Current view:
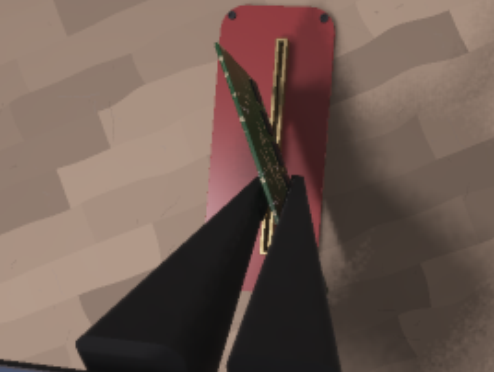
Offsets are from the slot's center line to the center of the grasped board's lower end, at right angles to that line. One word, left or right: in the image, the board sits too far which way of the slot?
right

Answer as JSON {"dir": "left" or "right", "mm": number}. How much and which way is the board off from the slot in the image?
{"dir": "right", "mm": 10.1}

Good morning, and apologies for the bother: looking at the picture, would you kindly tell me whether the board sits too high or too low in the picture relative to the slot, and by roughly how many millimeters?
Too low, by 19.4 mm

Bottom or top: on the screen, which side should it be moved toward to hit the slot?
top

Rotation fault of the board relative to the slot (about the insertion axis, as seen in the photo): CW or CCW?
CCW

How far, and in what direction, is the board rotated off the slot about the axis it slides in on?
23.8 degrees counterclockwise

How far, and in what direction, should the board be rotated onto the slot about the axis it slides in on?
23.8 degrees clockwise

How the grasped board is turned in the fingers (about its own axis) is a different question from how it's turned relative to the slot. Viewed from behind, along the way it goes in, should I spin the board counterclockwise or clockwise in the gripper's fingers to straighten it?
clockwise
